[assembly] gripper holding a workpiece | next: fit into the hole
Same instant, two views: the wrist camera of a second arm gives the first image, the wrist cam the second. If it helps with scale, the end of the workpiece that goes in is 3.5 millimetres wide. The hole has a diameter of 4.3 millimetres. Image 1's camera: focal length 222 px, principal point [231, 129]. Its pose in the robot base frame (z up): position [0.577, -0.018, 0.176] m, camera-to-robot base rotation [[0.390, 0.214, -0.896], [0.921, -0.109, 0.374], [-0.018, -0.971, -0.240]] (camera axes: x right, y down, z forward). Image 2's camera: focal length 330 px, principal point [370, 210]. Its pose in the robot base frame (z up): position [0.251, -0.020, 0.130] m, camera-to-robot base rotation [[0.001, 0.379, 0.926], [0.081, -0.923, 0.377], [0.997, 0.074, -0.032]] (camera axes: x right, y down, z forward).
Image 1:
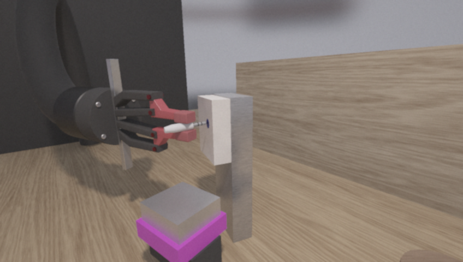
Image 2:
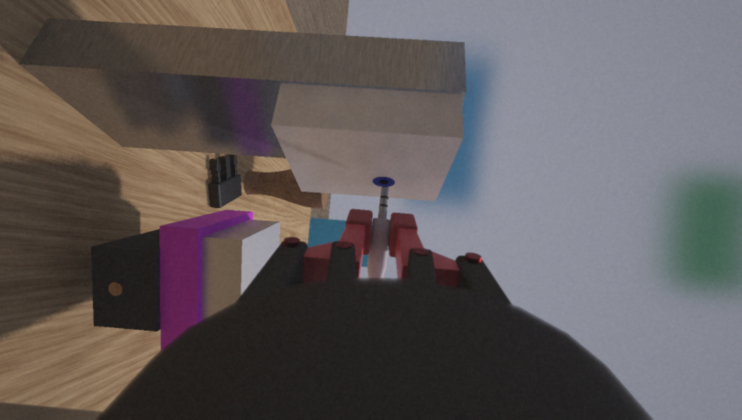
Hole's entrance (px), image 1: [207, 123]
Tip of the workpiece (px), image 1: [205, 122]
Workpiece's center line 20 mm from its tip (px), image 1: [185, 126]
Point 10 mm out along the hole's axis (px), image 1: [197, 124]
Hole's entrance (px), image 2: [383, 181]
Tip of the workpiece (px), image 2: [385, 187]
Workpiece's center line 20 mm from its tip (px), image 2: [380, 234]
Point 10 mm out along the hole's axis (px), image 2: [382, 203]
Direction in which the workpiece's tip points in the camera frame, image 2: [0.12, -0.96, 0.25]
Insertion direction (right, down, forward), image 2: [0.08, -0.92, 0.38]
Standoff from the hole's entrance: 2.2 mm
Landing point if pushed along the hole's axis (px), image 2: [385, 182]
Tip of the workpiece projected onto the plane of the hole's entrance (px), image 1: [207, 122]
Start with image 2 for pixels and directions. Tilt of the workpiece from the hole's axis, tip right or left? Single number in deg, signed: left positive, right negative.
-2
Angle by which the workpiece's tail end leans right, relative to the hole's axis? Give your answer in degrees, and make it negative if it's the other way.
-2
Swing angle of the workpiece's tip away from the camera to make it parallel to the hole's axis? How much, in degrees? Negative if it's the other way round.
8
